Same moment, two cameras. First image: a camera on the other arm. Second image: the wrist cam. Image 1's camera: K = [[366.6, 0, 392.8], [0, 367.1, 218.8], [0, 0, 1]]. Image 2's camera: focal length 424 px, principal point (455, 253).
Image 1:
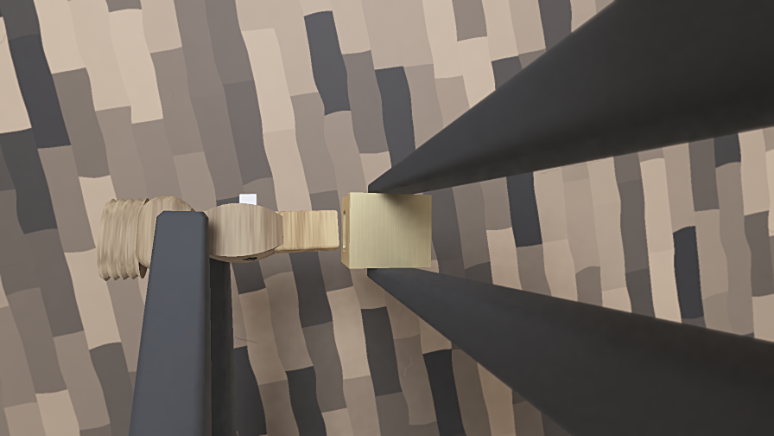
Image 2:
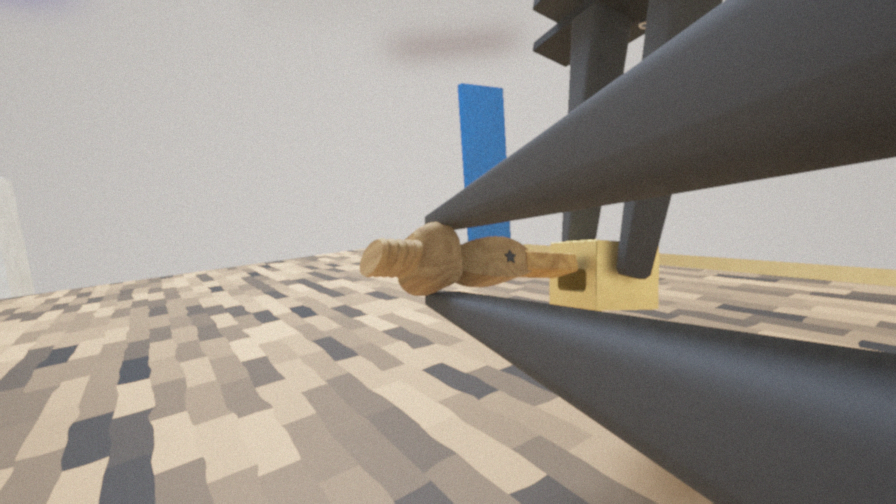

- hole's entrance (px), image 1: (344, 230)
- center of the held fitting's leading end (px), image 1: (337, 230)
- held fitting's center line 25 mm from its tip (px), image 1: (264, 232)
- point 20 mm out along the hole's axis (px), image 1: (289, 230)
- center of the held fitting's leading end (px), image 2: (564, 266)
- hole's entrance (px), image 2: (571, 279)
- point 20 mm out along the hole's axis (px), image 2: (525, 279)
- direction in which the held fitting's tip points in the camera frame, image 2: [0.89, 0.05, 0.45]
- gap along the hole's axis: 3.1 mm
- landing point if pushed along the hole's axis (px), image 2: (571, 266)
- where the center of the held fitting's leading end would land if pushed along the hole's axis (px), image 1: (345, 230)

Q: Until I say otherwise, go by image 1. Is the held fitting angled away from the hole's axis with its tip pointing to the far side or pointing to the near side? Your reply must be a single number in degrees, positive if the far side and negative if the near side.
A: 1

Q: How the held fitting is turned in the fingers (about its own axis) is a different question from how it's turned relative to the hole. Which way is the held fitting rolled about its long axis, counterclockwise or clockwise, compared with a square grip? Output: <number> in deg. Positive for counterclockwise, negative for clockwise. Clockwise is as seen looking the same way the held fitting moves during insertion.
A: 14

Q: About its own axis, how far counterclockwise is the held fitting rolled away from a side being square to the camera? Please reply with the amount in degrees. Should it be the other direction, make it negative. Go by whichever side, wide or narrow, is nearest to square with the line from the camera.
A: 14

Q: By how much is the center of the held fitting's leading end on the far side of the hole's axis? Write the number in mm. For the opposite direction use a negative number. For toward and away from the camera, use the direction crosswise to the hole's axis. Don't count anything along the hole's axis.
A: -4.9

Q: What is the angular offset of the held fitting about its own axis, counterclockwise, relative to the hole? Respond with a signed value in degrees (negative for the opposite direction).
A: 14

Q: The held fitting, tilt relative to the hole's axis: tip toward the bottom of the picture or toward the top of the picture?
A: up

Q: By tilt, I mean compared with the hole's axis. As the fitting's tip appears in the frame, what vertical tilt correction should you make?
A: Tip tilted down

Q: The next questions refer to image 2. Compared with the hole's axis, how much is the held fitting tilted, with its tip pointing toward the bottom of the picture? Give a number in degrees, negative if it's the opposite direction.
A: 1
